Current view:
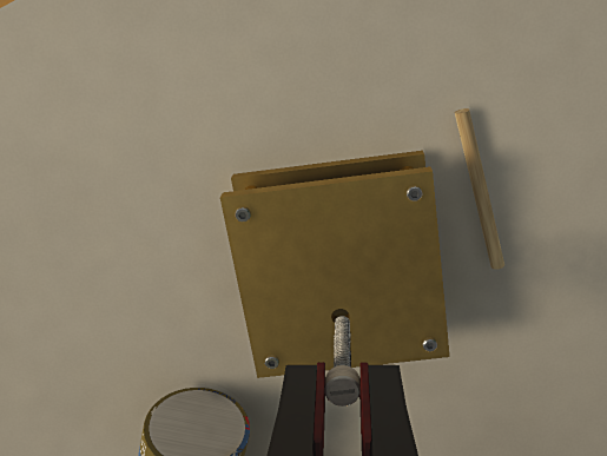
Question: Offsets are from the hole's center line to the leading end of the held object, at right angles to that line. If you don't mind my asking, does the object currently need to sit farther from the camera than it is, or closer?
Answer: farther

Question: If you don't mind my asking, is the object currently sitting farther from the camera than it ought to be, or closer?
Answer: closer
